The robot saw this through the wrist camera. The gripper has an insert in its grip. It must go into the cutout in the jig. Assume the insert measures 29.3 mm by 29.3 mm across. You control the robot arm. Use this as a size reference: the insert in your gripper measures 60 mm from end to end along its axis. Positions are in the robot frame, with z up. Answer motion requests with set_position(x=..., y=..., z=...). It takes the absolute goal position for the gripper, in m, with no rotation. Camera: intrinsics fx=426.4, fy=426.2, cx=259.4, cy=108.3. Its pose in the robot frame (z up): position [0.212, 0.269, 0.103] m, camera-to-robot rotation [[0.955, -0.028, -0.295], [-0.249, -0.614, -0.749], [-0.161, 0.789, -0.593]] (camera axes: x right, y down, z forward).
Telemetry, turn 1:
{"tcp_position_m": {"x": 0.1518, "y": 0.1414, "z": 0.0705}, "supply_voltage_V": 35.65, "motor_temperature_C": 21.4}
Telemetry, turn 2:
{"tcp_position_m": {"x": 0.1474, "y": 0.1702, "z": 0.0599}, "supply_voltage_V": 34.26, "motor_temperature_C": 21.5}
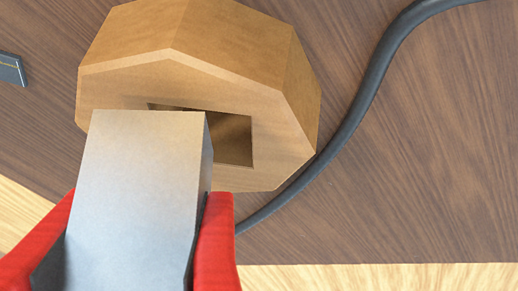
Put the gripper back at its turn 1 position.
set_position(x=0.1518, y=0.1414, z=0.0705)
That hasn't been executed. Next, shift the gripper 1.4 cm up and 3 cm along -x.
set_position(x=0.1174, y=0.1702, z=0.0739)
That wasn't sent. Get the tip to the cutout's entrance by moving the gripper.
set_position(x=0.1525, y=0.1526, z=0.0501)
